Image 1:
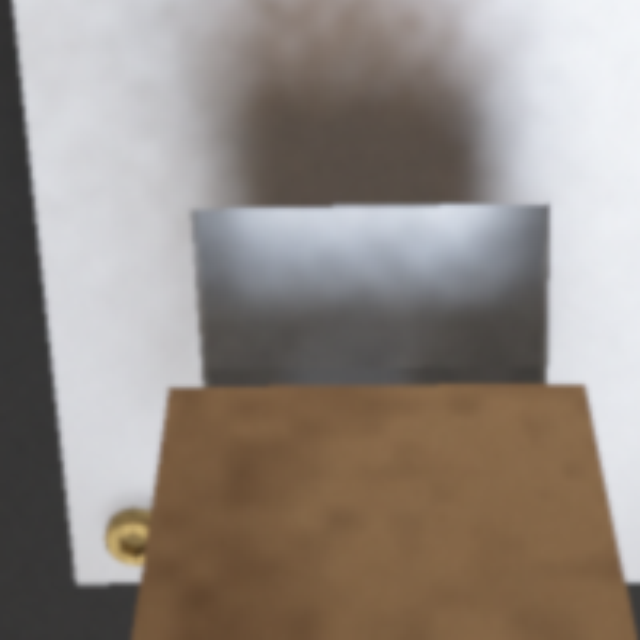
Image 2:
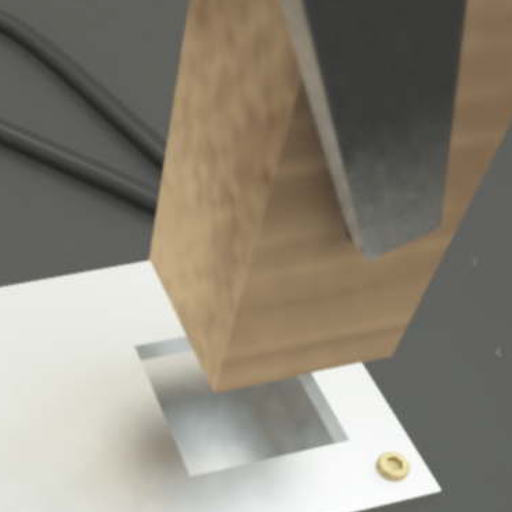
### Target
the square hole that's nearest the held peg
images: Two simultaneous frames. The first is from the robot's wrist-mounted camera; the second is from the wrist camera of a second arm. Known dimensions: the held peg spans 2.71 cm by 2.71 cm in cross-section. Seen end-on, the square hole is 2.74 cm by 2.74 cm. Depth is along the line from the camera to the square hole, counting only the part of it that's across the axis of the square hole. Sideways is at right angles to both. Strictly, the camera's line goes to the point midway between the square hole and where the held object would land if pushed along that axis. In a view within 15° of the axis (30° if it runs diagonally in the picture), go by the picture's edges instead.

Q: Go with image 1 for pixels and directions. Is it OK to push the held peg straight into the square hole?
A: Yes. It's lined up and straight, so push it straight in.
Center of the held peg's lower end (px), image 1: (379, 549)
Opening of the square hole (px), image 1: (373, 355)
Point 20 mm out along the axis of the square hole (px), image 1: (378, 538)
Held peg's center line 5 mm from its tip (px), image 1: (381, 605)
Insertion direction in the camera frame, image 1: [0.04, -0.37, 0.93]
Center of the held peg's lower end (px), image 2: (265, 305)
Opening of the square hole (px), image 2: (238, 391)
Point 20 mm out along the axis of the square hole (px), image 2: (263, 310)
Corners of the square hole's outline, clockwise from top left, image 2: (134, 345), (279, 317), (350, 440), (190, 476)
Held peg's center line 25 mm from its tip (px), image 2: (307, 171)
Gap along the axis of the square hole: 20.9 mm
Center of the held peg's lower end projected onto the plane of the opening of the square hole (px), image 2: (238, 390)
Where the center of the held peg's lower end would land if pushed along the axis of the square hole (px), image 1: (375, 356)
